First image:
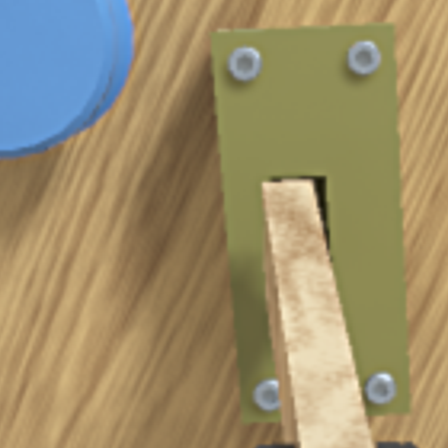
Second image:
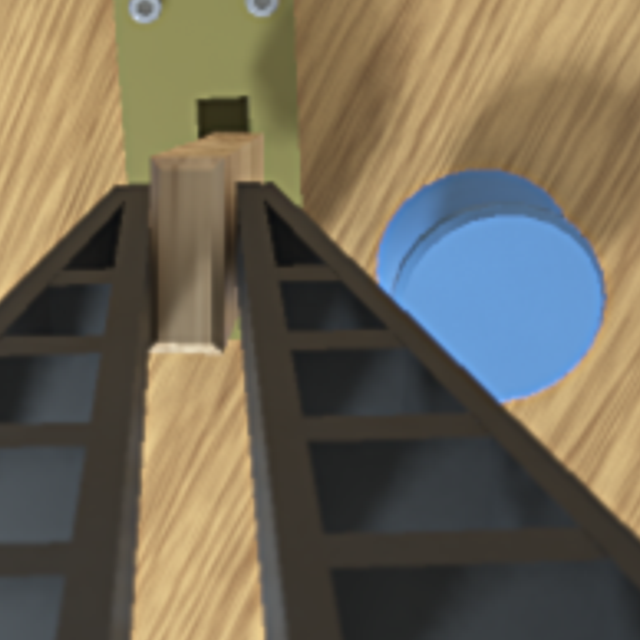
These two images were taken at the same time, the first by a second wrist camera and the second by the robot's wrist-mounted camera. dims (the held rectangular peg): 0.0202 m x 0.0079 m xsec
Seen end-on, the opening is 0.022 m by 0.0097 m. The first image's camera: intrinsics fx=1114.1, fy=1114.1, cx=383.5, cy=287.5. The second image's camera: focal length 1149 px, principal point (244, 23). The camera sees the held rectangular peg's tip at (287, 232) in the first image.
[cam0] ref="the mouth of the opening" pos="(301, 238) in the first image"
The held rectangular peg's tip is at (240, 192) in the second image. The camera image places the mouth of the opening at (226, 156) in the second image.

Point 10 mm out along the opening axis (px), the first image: (300, 250)
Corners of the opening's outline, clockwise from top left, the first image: (269, 178), (325, 175), (332, 297), (278, 300)
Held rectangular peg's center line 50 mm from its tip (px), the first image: (318, 415)
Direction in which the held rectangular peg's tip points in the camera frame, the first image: [-0.15, -0.51, 0.84]
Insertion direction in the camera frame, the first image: [-0.04, -0.24, 0.97]
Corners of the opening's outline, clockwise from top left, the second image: (195, 98), (250, 95), (255, 211), (202, 215)
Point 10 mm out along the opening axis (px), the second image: (227, 176)
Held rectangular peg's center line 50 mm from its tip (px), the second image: (212, 225)
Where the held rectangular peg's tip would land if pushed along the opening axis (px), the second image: (238, 171)
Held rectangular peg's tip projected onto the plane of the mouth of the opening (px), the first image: (289, 222)
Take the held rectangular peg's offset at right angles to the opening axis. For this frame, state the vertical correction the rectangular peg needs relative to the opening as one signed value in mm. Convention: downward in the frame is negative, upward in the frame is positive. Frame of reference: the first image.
-2.9 mm
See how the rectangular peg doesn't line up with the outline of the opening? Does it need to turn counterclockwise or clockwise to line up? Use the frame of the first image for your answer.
counterclockwise
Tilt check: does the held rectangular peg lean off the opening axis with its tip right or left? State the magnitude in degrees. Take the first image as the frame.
Left, 6°
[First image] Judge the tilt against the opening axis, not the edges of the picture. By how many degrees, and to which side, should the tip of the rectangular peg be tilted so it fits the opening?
6° to the right
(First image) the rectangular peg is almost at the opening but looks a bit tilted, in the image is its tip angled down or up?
its tip is angled up.
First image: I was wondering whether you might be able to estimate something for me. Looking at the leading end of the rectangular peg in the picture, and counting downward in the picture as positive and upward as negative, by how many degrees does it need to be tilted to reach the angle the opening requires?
+17°
